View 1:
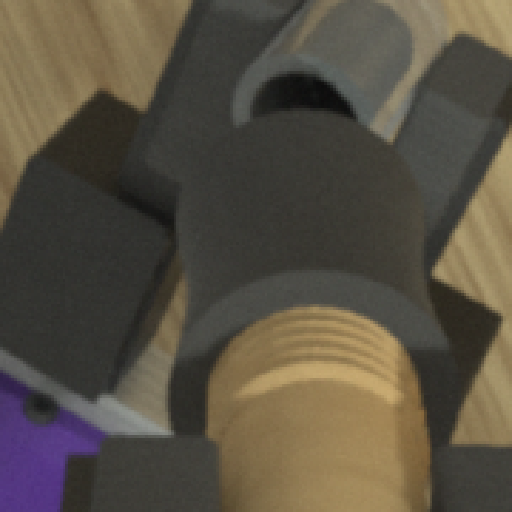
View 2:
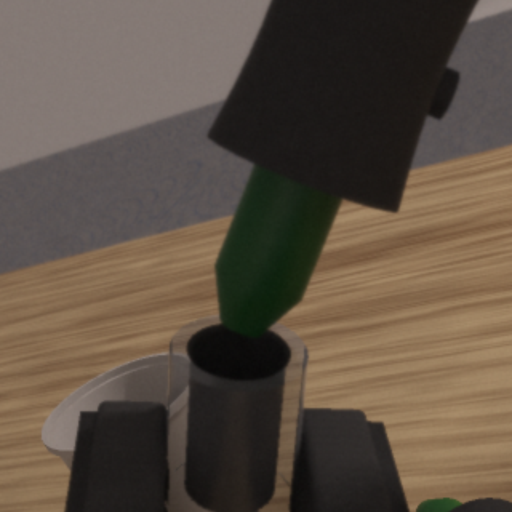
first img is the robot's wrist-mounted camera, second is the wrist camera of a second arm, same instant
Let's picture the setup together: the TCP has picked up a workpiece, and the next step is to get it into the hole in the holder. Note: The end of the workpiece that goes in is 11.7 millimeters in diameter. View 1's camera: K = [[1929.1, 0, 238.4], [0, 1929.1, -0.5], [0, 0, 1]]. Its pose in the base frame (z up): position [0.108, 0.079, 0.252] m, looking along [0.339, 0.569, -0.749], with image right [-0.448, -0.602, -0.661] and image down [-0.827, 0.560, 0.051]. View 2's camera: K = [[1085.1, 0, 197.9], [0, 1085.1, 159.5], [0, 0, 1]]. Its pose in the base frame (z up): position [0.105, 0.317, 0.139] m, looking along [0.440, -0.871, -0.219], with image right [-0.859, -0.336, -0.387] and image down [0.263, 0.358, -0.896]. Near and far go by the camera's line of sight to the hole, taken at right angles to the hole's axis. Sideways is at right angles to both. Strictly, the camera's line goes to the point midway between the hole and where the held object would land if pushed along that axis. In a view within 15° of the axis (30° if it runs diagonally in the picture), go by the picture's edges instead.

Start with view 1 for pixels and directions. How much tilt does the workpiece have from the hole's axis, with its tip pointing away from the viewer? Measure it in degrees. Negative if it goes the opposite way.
18

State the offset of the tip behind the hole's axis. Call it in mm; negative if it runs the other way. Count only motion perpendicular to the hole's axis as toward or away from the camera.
0.0

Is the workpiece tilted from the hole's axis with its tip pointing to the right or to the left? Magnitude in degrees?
left, 16 deg
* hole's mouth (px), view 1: (304, 123)
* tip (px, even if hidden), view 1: (293, 137)
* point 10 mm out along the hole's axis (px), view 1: (271, 167)
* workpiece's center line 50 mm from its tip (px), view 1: (311, 376)
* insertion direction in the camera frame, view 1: [0.39, -0.42, 0.82]
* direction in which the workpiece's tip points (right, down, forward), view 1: [0.00, -0.35, 0.94]
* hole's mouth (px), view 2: (238, 350)
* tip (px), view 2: (239, 327)
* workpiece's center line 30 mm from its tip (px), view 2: (330, 102)
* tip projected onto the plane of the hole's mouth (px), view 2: (238, 350)
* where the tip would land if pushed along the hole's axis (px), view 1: (304, 123)
